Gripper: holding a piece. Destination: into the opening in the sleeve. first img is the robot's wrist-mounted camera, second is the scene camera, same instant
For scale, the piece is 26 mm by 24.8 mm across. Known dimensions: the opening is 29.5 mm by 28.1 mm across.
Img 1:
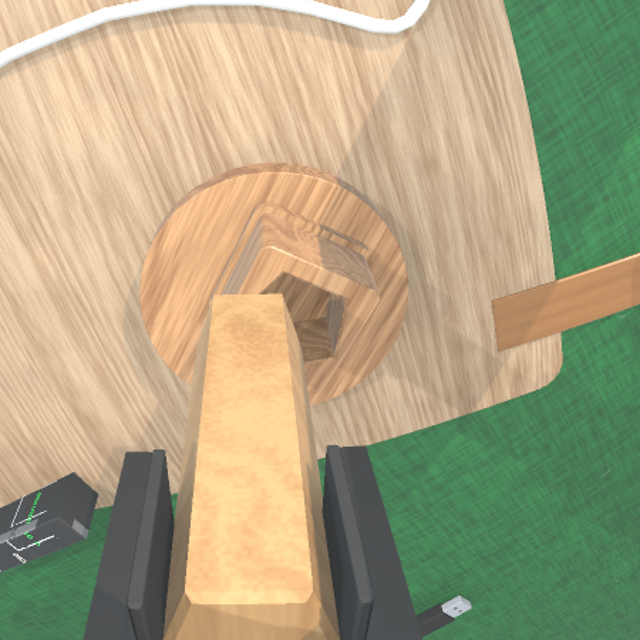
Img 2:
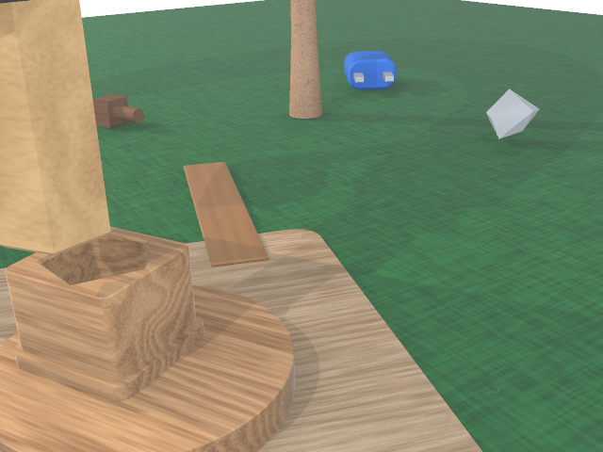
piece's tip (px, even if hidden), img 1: (248, 332)
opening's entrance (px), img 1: (294, 326)
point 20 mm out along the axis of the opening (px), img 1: (298, 368)
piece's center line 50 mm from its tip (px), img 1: (249, 477)
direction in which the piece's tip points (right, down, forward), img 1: [-0.01, -0.41, 0.91]
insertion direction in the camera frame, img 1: [0.00, -0.40, 0.92]
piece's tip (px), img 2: (57, 235)
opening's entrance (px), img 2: (99, 256)
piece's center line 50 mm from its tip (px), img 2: (22, 29)
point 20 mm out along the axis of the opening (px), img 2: (88, 187)
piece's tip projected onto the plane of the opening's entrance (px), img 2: (64, 276)
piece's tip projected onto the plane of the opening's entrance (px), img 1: (249, 309)
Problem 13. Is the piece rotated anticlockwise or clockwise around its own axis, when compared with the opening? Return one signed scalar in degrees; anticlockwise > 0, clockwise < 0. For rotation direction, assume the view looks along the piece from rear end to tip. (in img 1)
26
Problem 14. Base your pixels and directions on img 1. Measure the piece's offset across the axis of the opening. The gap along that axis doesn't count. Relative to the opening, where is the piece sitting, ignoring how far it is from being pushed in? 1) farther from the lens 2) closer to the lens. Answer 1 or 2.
2
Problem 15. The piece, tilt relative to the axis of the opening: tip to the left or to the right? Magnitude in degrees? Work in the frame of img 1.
left, 1°
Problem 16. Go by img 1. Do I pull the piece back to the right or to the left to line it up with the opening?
right
